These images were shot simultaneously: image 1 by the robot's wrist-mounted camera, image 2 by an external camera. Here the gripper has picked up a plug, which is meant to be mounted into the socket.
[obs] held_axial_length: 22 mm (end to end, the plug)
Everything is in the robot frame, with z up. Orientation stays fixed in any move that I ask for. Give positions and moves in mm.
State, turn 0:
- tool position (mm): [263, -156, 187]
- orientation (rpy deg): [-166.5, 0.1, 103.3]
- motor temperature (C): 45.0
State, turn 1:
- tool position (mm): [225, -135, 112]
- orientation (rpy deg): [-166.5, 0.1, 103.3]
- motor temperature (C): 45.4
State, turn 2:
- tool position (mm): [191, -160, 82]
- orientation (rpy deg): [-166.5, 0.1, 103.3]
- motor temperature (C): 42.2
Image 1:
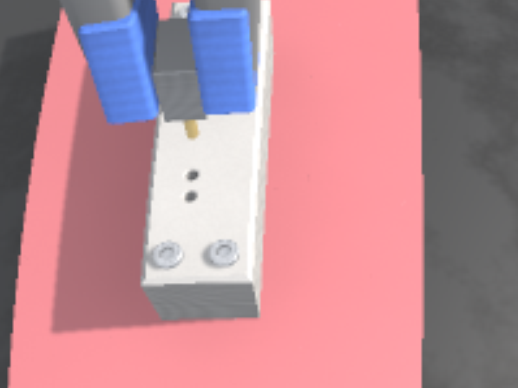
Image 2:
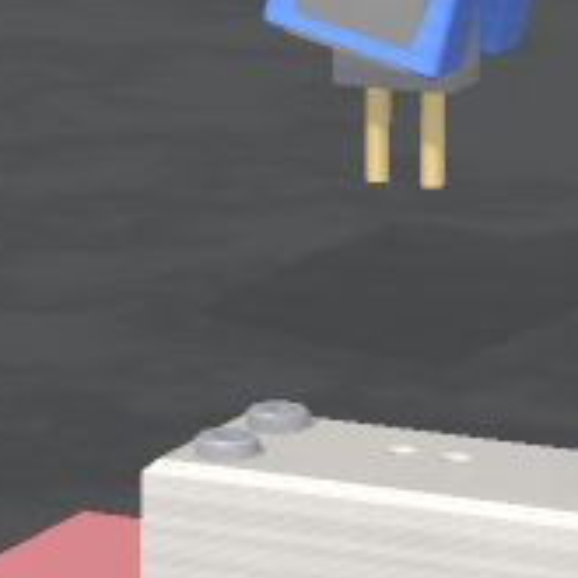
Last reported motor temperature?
42.2 C

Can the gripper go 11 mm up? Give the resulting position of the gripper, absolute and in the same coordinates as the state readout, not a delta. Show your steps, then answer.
Now at [191, -160, 82]
Move by [0, 0, 11]
x: 191 + 0 = 191
y: -160 + 0 = -160
z: 82 + 11 = 93
=> [191, -160, 93]

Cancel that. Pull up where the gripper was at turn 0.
[263, -156, 187]

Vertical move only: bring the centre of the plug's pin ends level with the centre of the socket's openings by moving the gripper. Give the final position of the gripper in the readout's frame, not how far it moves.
[191, -160, 57]
